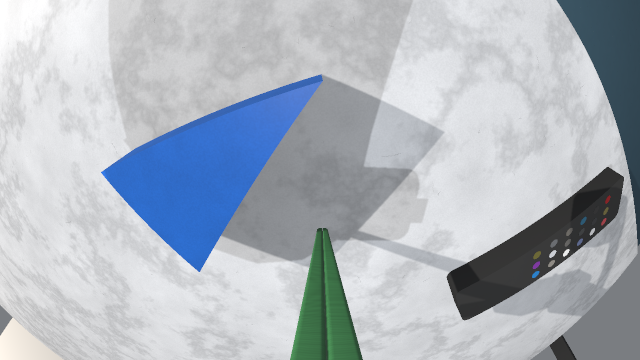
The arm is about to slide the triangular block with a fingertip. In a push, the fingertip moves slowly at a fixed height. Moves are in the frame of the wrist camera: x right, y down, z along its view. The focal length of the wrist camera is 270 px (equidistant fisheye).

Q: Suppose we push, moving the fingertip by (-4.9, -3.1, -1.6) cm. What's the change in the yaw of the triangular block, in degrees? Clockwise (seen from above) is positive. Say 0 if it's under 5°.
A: 0

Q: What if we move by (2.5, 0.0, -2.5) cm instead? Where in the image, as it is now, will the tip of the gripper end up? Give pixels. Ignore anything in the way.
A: (384, 240)
